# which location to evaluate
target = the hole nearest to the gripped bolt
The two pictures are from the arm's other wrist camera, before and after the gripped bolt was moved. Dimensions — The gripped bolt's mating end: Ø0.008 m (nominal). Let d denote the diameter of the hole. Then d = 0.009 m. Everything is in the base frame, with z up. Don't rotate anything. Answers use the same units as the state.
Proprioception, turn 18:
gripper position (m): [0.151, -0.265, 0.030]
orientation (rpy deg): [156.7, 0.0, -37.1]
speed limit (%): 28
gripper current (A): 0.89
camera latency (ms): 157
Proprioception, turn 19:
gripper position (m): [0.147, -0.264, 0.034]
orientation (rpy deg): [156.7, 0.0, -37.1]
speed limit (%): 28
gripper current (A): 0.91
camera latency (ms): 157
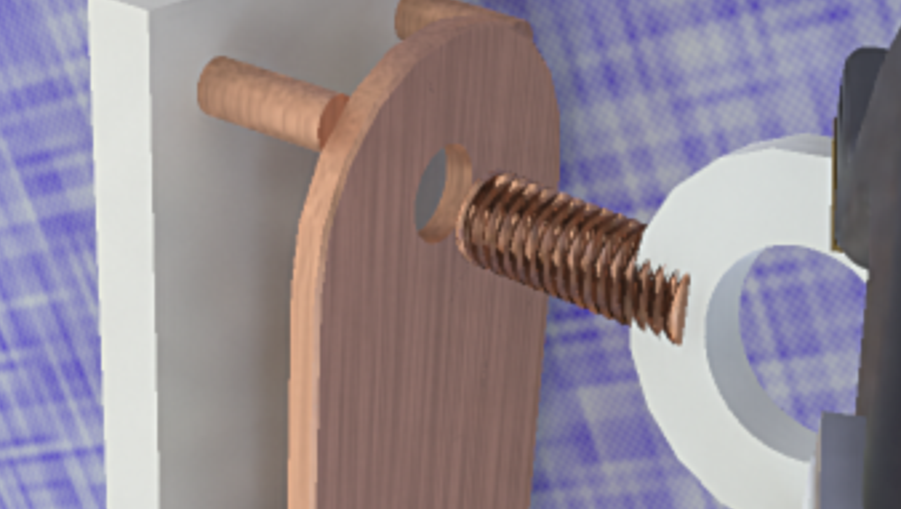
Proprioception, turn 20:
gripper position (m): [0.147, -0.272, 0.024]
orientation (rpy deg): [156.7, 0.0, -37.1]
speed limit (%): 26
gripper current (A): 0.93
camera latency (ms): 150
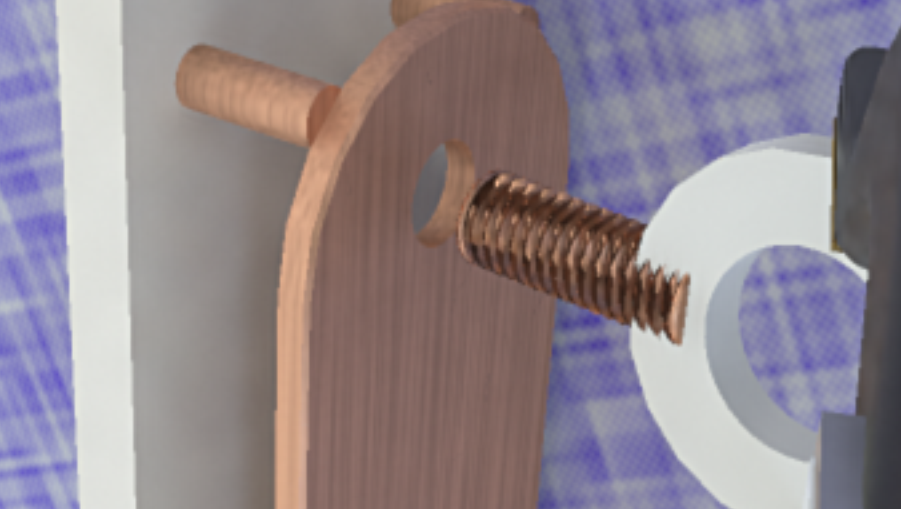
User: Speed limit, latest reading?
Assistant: 26%
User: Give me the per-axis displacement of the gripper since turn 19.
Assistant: [0.000, -0.008, -0.010]
